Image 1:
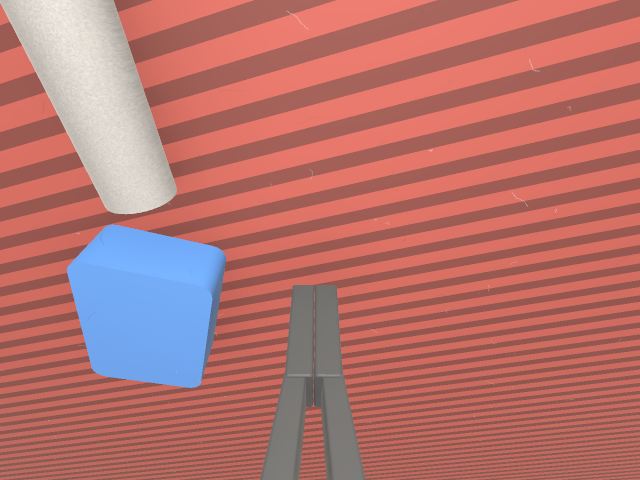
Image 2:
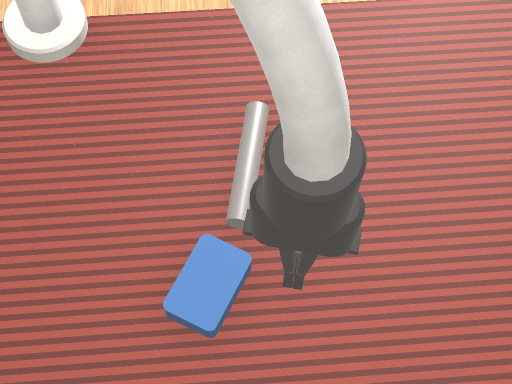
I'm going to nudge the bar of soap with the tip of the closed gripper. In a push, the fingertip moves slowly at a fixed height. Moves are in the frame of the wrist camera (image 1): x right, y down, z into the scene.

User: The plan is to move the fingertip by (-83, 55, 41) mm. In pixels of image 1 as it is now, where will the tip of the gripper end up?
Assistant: (169, 383)

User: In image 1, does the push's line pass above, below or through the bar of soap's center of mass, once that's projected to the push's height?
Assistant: Below it

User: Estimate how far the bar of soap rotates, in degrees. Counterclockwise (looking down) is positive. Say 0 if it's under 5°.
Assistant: -24
